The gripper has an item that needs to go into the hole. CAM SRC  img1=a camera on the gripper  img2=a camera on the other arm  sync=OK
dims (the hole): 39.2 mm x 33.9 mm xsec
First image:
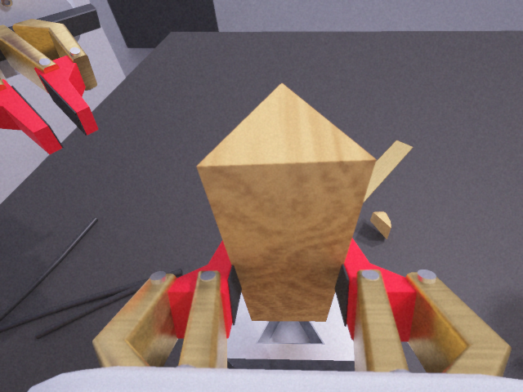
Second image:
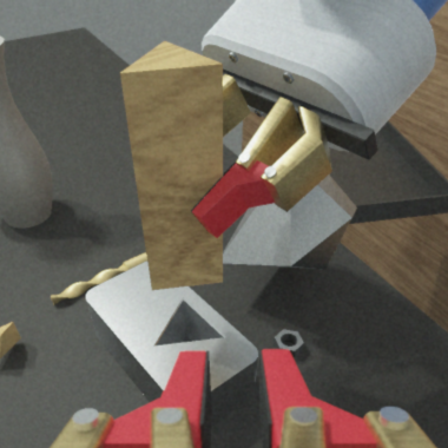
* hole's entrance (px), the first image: (289,322)
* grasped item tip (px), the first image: (287,299)
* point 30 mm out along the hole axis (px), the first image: (288,306)
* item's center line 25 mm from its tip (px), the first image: (287,279)
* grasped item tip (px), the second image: (184,272)
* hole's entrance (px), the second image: (187,325)
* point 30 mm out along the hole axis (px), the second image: (185,289)
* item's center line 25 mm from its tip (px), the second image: (182,234)
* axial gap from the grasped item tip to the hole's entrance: 41.9 mm
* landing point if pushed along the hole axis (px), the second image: (188,325)
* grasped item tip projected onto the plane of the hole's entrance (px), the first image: (288,323)
